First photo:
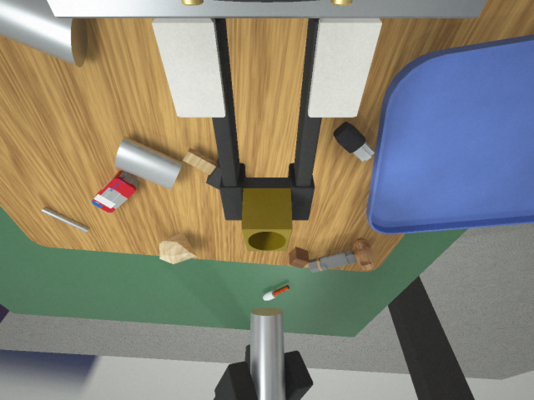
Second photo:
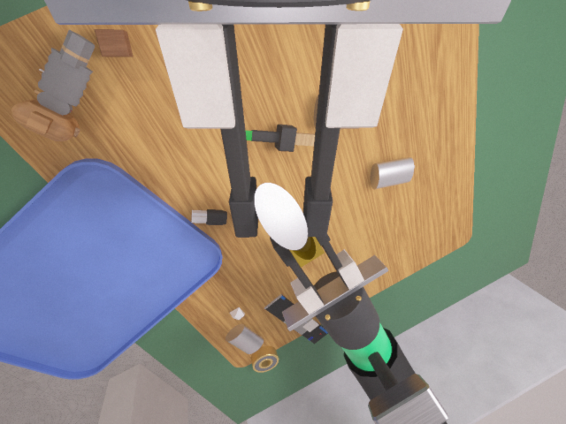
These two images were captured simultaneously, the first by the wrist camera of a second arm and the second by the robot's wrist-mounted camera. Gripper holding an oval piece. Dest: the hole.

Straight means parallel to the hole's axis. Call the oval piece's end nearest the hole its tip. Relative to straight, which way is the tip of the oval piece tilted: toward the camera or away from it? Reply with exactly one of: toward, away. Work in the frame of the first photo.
toward
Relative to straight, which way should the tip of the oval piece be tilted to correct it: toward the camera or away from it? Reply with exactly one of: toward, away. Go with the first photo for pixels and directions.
away
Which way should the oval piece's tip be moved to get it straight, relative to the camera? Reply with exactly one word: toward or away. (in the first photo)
away
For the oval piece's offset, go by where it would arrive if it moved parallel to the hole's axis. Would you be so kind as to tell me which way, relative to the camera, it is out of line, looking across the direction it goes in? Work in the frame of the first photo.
Away from the camera
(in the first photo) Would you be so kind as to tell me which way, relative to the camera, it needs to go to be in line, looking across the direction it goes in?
Toward the camera
